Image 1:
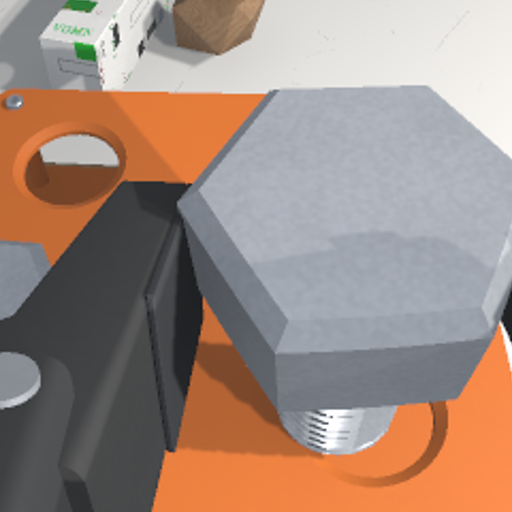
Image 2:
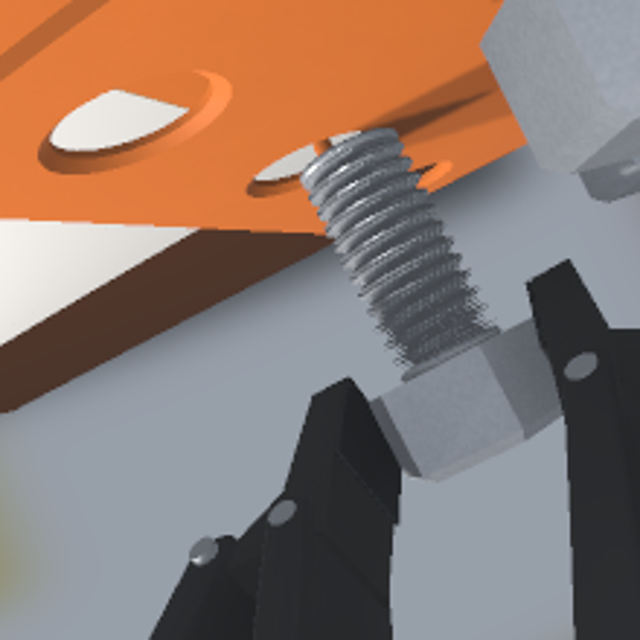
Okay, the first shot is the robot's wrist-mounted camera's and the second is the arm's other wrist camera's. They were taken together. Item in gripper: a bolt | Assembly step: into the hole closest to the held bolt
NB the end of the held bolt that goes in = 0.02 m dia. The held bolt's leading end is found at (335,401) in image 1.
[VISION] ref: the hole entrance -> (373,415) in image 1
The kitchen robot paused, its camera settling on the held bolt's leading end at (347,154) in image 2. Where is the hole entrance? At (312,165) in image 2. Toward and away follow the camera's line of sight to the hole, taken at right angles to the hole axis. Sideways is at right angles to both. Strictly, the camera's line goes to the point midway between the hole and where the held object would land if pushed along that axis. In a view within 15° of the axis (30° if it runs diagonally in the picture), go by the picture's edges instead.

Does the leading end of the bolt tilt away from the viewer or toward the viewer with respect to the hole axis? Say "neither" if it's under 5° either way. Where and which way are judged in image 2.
neither
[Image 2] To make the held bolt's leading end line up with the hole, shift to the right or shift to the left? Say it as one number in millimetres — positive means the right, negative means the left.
-7
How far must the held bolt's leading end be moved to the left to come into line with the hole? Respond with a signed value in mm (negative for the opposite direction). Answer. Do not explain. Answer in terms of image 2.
7
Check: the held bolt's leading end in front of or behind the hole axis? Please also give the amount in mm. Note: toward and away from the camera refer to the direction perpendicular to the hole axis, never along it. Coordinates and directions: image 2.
behind, 1 mm
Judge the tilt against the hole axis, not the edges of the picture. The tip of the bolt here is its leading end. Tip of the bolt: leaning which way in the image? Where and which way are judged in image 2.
Left
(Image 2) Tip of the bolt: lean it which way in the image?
Right
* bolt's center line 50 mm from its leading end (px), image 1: (362,230)
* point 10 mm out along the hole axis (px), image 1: (383,394)
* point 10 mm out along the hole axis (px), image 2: (334,216)
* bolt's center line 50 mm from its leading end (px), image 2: (478,407)
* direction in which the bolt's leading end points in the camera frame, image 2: [-0.46, -0.88, 0.15]
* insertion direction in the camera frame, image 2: [-0.41, -0.90, 0.14]
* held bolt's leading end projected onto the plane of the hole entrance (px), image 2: (346,151)
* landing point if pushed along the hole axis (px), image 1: (335,402)
